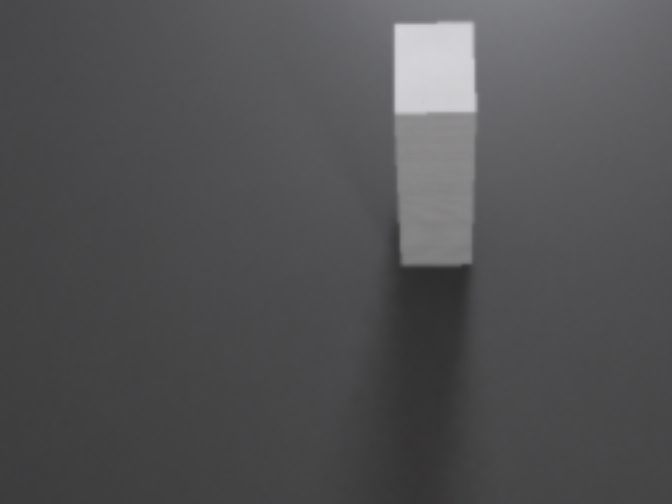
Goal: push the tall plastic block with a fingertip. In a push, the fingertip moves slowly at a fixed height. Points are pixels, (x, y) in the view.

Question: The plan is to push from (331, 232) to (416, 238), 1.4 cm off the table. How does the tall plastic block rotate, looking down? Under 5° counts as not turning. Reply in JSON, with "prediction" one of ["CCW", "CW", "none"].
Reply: {"prediction": "CCW"}
